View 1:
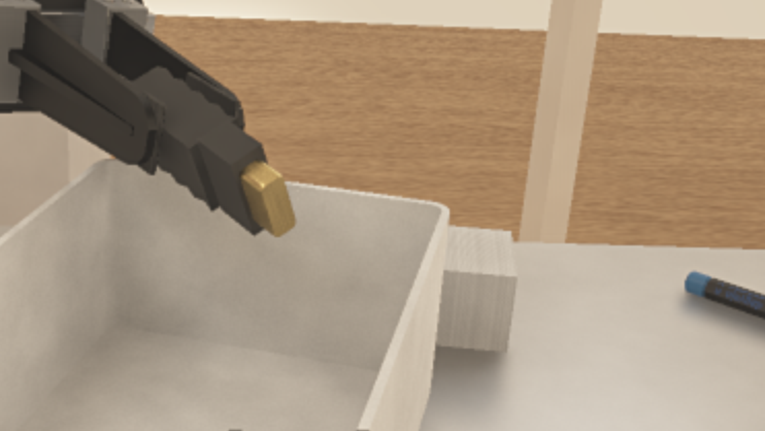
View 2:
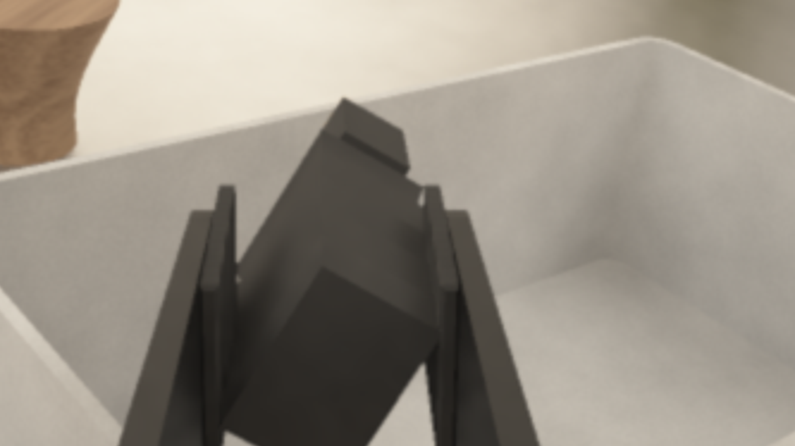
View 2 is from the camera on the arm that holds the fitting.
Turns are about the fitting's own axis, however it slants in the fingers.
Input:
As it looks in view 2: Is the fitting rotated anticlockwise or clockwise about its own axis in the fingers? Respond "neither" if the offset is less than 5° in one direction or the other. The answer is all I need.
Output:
clockwise

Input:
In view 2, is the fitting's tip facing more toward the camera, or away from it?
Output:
away

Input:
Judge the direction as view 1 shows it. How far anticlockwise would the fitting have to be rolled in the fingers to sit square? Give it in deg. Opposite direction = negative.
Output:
-31
